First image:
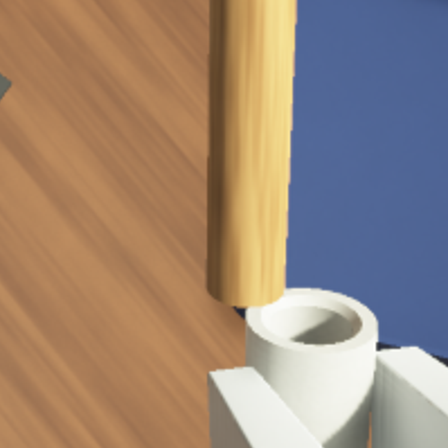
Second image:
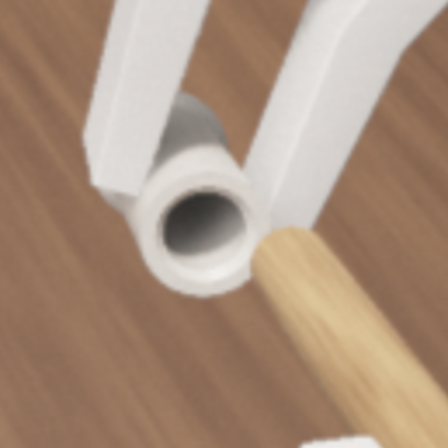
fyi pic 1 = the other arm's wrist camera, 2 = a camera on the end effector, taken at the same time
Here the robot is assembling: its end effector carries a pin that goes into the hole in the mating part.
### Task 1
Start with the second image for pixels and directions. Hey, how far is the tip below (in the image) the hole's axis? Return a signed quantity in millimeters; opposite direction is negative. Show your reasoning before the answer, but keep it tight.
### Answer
Tip at (289, 264), hole at (205, 234)
Gap along the axis ≈ 5.2 mm
Pushed straight in, it lands at (278, 247)
Its miss has a component of 12.1 px toward the bottom of the picture
Scale that way ≈ 9.02 px/mm
Offset = 12.1 / 9.02 = 1.3 mm
So: 1.3
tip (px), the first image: (244, 288)
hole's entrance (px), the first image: (310, 319)
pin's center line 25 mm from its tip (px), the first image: (250, 72)
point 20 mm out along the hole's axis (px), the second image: (245, 300)
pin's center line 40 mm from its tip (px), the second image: (407, 428)
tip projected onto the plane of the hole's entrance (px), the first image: (243, 329)
